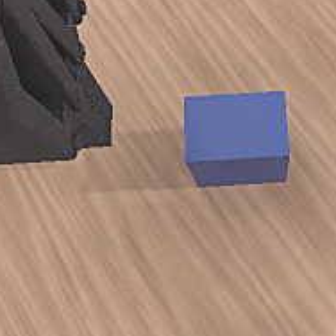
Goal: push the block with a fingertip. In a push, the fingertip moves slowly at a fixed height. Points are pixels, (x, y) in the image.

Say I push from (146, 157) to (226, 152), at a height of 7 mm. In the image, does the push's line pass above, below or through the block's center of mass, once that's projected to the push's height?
Through it

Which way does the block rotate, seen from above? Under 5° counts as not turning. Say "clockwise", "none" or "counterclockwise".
none
